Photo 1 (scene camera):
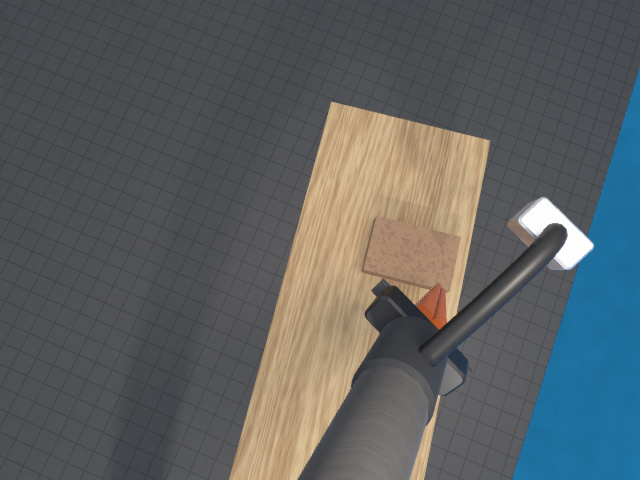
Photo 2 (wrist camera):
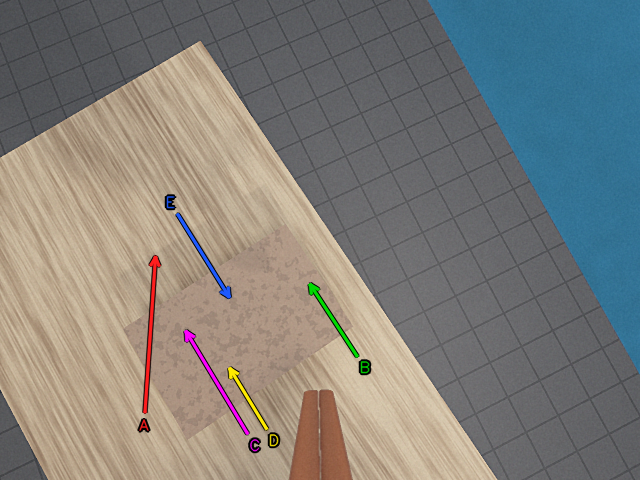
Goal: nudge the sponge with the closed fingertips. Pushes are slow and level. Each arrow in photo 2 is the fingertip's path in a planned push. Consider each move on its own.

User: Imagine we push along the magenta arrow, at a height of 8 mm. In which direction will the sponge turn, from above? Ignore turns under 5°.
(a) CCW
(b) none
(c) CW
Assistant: c

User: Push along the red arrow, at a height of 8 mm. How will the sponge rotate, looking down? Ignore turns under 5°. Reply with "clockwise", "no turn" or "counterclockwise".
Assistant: clockwise

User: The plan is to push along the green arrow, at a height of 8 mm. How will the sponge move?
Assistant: It slides, and turns counterclockwise by about 25° (seen from above).
